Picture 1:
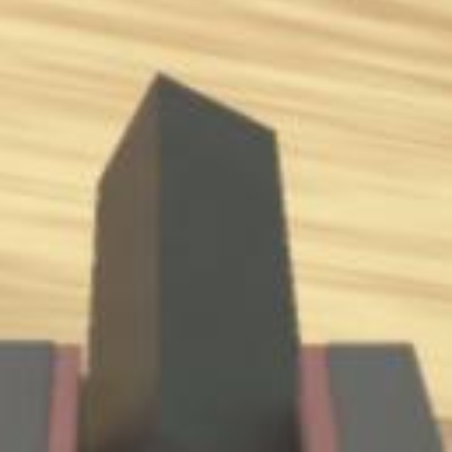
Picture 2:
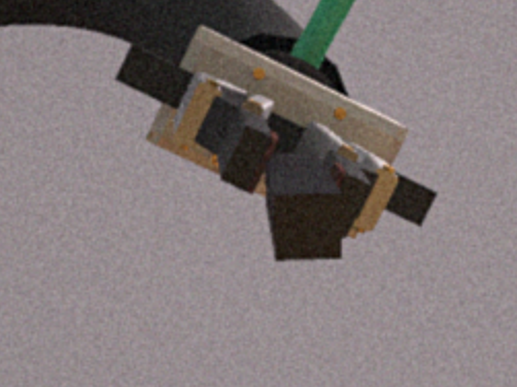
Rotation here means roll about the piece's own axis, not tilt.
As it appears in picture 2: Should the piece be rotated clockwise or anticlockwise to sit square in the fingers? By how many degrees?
Clockwise, 27°
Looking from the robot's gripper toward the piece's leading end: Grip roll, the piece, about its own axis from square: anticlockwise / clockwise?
Clockwise
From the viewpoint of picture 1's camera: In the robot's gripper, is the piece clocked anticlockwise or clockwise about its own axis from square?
Clockwise
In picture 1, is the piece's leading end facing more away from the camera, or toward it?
Away
